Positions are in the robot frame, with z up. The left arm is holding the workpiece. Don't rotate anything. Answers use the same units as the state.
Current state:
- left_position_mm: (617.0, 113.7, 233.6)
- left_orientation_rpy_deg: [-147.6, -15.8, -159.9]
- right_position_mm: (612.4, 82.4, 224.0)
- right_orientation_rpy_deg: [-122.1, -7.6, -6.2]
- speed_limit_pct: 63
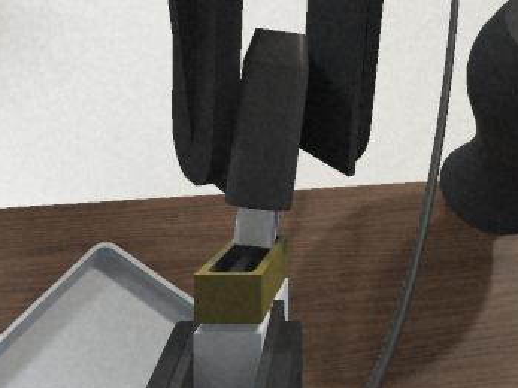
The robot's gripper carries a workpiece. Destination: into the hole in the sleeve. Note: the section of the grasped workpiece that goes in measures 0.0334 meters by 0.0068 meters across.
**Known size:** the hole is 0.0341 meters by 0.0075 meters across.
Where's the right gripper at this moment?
(612.4, 82.4, 224.0)
